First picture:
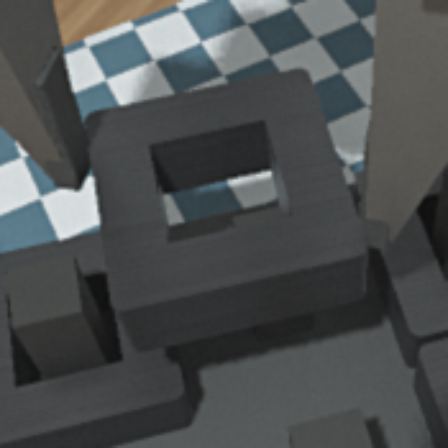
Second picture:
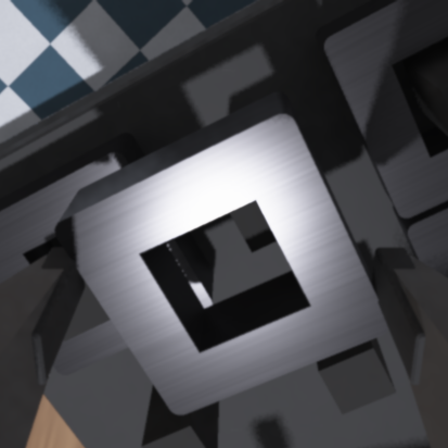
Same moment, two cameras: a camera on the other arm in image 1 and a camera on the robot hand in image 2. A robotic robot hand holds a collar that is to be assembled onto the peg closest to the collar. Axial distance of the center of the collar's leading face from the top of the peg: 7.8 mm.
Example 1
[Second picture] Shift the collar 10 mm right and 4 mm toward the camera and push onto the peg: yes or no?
Yes. It's already straight, so go ahead.

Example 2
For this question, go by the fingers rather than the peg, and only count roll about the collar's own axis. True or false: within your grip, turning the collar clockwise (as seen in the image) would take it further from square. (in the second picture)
False

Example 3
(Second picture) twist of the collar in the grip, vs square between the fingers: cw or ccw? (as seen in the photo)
ccw
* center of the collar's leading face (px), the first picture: (228, 228)
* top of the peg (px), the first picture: (271, 236)
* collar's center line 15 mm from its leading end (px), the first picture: (221, 193)
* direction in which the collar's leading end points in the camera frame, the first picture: [0.04, 0.56, 0.83]
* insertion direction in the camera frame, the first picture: [0.02, 0.56, 0.83]
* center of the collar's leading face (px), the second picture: (228, 241)
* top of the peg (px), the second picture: (266, 212)
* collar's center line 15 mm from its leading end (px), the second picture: (226, 268)
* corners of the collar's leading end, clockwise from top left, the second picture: (71, 192), (283, 87), (376, 287), (182, 368)
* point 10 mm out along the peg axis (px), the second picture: (268, 227)
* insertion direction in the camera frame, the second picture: [0.01, -0.42, 0.91]
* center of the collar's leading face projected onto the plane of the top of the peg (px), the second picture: (228, 229)
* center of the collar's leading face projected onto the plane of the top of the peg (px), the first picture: (230, 244)
